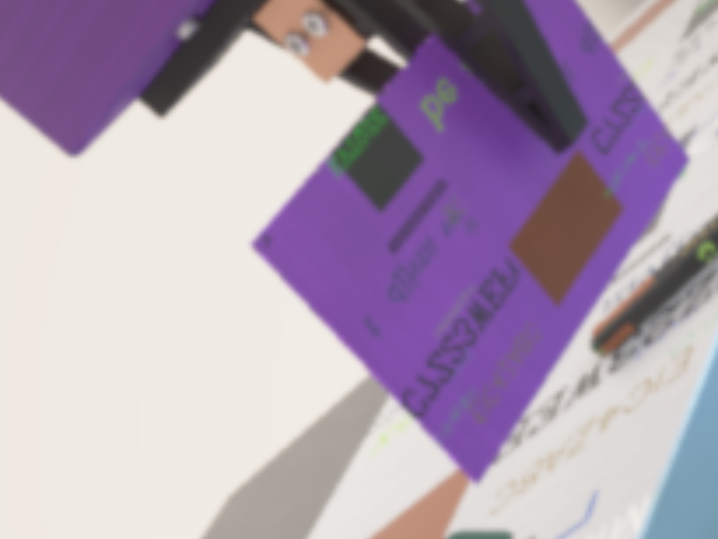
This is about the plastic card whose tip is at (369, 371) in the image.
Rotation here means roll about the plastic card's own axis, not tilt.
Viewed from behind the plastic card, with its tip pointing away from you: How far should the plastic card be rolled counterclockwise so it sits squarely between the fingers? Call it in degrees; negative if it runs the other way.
-13
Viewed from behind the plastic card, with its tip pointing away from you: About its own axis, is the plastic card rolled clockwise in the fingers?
No
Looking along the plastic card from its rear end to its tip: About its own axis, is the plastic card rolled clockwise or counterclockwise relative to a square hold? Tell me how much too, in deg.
13° counterclockwise
